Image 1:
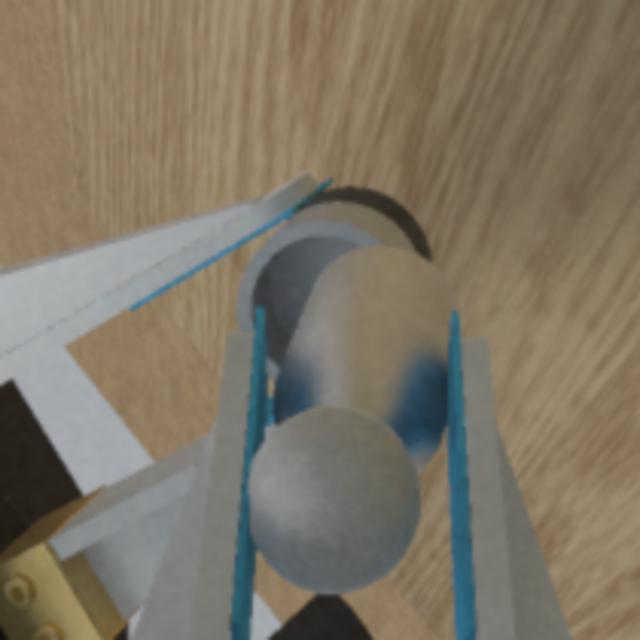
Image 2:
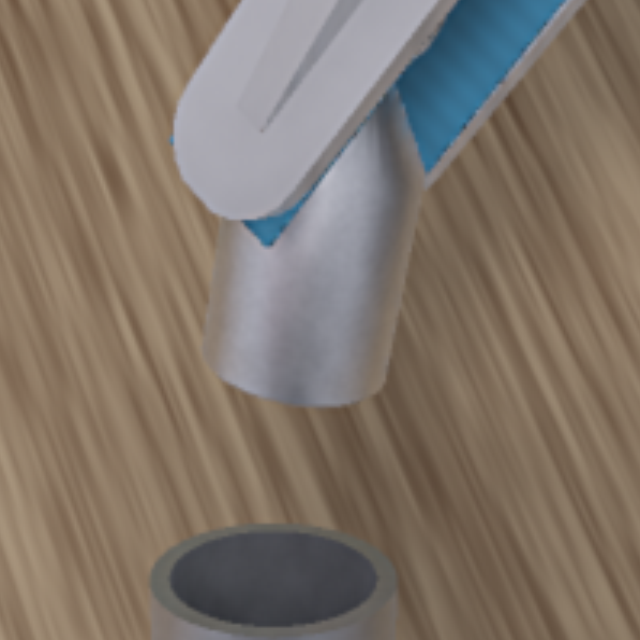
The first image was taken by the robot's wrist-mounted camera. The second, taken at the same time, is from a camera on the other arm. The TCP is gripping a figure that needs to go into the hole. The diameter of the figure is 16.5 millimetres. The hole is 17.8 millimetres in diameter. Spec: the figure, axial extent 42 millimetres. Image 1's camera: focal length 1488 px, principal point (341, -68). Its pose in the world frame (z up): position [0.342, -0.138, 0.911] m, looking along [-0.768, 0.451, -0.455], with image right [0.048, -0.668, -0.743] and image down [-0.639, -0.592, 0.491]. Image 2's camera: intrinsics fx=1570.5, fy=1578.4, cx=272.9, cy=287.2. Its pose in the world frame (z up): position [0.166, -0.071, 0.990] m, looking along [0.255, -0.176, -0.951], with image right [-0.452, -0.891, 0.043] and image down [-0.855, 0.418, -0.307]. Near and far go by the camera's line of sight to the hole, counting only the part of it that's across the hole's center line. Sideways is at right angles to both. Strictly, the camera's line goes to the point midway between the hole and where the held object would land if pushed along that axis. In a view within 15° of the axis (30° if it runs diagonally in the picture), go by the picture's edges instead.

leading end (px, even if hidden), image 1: (385, 316)
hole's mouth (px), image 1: (325, 311)
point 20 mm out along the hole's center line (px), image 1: (294, 360)
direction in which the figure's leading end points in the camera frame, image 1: [0.16, -0.20, 0.97]
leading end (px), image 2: (292, 366)
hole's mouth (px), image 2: (273, 575)
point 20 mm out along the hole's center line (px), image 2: (273, 353)
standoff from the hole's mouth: 0.0156 m
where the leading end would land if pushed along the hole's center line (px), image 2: (292, 527)
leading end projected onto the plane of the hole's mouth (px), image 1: (401, 281)
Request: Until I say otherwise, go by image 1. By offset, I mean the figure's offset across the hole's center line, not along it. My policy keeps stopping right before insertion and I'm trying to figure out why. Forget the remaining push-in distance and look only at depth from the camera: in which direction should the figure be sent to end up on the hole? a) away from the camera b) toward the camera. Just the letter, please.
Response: a
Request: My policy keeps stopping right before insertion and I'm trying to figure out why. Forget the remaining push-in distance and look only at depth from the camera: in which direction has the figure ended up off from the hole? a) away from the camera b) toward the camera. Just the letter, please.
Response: b
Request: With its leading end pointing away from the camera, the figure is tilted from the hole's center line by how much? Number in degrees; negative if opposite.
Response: -10
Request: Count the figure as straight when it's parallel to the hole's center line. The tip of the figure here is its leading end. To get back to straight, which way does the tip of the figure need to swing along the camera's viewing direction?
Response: Away from the camera
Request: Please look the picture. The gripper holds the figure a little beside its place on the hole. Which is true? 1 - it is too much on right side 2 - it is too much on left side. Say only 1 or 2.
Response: 1
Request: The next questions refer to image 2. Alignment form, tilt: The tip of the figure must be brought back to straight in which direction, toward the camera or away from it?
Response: The tip must be brought back 6° toward the camera.
